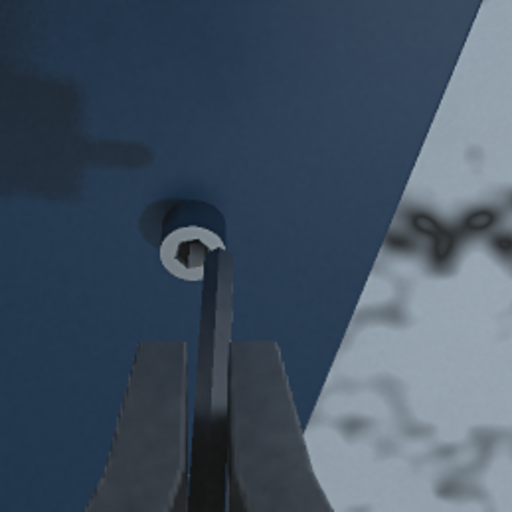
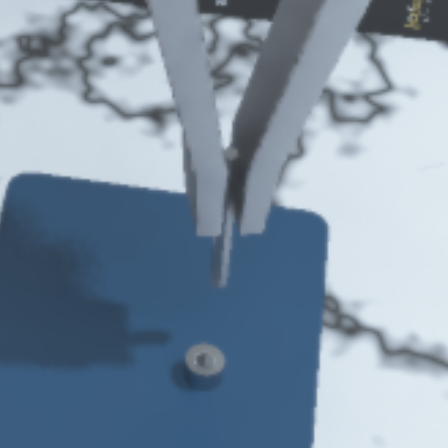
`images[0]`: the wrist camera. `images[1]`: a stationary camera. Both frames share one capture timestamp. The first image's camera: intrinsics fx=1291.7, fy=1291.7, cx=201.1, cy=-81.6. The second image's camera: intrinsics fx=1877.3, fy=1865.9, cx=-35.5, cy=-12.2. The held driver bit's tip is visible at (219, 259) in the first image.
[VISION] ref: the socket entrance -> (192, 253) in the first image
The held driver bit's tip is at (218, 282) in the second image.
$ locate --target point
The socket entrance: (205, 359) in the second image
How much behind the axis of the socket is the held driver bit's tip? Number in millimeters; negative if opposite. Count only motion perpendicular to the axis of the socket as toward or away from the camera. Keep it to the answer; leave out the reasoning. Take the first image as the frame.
-9.9

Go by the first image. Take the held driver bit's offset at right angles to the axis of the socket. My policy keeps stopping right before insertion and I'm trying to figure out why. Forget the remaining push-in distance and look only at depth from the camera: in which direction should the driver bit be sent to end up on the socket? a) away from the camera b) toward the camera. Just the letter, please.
a

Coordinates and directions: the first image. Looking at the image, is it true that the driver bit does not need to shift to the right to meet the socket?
Yes

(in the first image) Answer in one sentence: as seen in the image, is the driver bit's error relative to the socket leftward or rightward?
Its error is rightward.

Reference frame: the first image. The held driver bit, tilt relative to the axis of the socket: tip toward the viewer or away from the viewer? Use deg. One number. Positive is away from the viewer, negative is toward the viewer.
-1

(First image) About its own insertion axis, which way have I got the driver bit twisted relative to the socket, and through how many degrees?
Counterclockwise, through 16 degrees.

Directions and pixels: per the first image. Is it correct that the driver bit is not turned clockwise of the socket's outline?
Yes
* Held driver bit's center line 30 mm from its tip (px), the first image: (208, 470)
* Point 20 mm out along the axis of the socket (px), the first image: (187, 367)
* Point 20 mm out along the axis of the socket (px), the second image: (212, 300)
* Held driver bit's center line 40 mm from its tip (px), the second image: (230, 154)
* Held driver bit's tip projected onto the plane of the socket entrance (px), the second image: (213, 322)
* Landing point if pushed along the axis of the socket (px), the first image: (220, 189)

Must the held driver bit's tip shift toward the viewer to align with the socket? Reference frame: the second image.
Yes

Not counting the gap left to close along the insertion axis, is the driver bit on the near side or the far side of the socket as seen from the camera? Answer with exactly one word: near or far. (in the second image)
far
